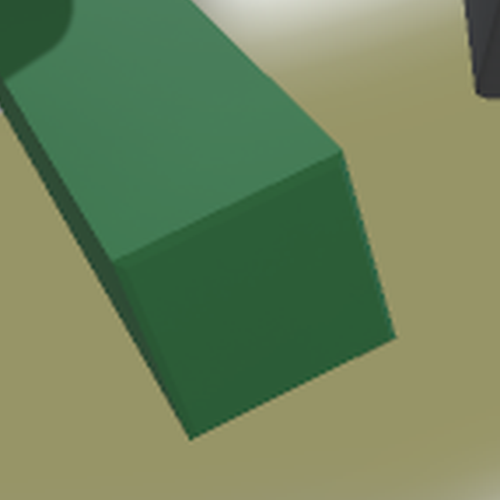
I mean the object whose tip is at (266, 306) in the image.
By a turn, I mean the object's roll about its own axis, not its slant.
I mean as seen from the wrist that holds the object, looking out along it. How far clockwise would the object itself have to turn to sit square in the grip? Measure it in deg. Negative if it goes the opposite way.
-7
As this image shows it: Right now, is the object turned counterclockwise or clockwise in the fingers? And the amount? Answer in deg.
7° counterclockwise
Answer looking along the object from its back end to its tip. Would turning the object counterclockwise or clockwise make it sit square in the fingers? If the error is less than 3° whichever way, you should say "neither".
counterclockwise
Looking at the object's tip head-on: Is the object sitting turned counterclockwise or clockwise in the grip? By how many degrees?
7° counterclockwise
